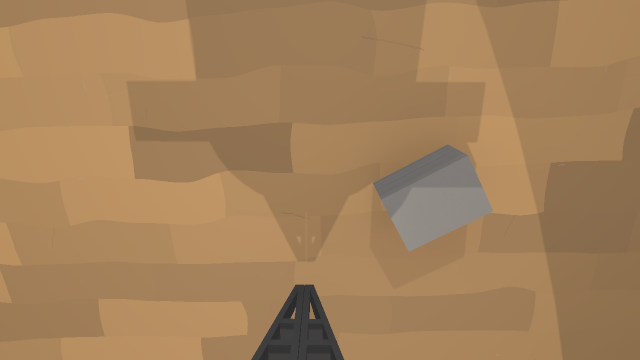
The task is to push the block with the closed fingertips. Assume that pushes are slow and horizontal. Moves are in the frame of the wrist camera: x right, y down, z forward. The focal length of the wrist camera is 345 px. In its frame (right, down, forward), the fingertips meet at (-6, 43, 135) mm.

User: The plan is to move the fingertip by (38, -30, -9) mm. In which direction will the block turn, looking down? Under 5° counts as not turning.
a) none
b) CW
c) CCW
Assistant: a

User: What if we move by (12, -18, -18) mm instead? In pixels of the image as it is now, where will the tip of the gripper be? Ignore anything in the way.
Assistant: (338, 253)

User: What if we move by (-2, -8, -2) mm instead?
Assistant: (299, 271)

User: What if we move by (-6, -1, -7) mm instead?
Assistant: (288, 294)
